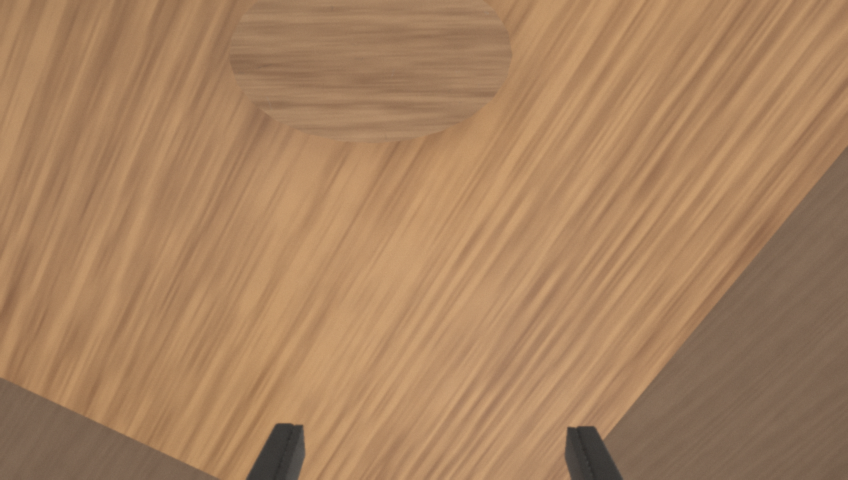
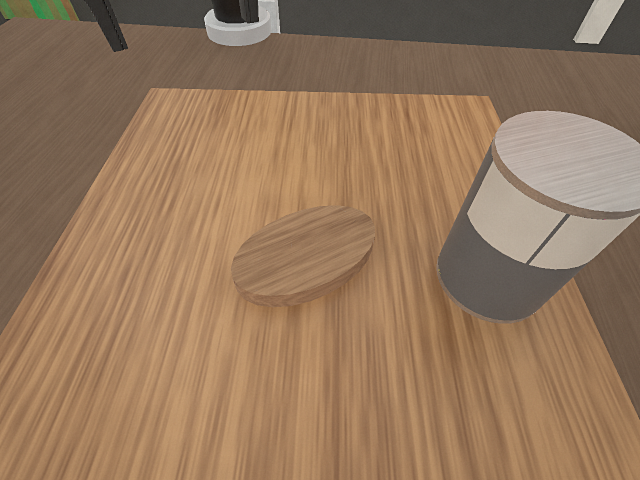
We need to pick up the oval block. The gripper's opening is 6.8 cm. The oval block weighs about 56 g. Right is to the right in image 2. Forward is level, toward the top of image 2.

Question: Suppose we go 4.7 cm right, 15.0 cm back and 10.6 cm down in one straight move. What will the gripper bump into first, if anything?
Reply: Nothing
